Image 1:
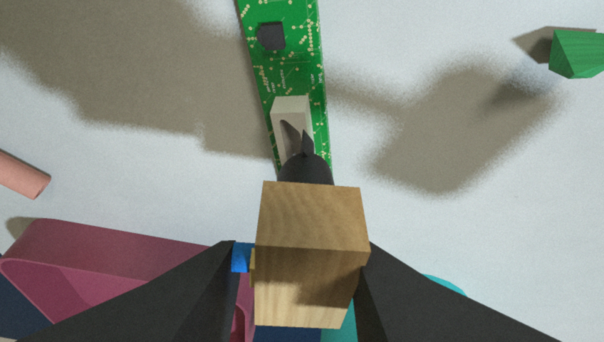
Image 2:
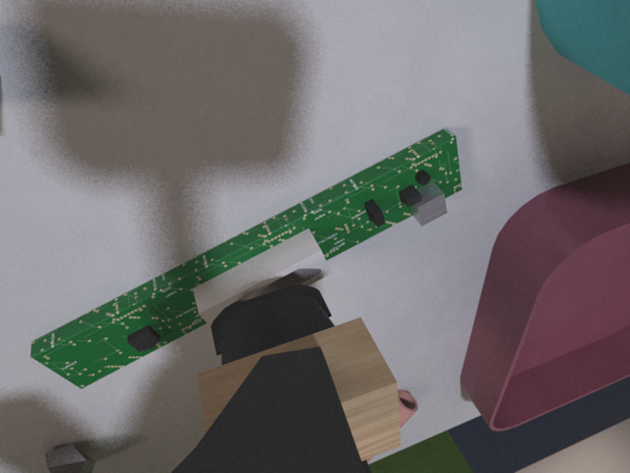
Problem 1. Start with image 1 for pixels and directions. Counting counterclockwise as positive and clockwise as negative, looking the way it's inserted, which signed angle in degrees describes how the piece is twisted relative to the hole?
-12.5°
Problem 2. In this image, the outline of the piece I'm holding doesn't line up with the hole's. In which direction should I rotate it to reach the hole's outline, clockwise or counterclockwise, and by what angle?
Counterclockwise, 12.5°.
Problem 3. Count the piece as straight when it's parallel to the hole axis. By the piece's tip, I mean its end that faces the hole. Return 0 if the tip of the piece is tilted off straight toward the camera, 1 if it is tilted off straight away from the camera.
1
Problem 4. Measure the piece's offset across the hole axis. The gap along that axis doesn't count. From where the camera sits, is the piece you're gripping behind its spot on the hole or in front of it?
In front
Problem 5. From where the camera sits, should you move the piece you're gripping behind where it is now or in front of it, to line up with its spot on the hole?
Behind
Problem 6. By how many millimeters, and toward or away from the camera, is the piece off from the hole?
2.6 mm toward the camera.
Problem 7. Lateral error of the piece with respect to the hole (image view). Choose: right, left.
Right
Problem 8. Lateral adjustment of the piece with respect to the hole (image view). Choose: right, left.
Left
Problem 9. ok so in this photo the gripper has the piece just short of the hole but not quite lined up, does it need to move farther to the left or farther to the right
farther to the left
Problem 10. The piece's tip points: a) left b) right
a
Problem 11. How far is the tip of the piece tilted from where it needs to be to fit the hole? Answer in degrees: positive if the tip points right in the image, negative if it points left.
-6.5°
